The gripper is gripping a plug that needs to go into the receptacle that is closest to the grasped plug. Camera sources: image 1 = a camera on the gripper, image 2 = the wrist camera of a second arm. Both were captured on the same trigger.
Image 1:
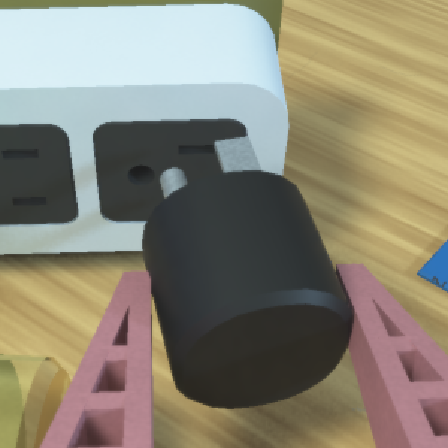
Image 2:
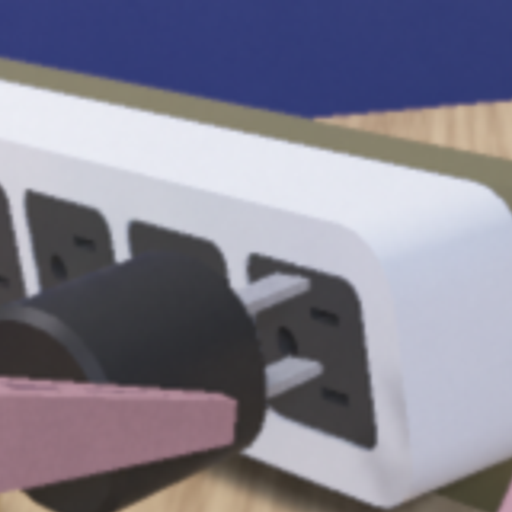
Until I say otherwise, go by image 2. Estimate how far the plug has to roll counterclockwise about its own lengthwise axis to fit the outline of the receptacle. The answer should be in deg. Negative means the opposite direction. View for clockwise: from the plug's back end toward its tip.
-1
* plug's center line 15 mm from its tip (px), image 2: x=200, y=350
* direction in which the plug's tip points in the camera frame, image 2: [0.59, -0.37, 0.72]
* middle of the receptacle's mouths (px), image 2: x=309, y=351
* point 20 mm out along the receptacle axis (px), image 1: x=173, y=248
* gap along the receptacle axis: 9 mm
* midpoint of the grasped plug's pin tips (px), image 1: x=202, y=171
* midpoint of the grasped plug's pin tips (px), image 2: x=275, y=318
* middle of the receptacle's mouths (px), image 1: x=170, y=174
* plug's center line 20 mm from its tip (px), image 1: x=228, y=249
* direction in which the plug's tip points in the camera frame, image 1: [-0.20, -0.78, 0.60]
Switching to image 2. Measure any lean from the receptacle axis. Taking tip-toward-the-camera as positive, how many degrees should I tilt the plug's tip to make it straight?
9 degrees
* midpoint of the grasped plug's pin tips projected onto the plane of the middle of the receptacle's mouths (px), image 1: x=200, y=139
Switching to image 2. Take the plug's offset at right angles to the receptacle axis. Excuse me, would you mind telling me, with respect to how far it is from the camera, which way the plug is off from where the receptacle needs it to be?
Too near the camera
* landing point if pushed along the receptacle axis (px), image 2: x=325, y=301
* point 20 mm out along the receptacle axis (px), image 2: x=199, y=389
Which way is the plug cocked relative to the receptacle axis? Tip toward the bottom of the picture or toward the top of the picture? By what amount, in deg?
4° up
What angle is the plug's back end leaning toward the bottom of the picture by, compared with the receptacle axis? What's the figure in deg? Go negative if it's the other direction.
4
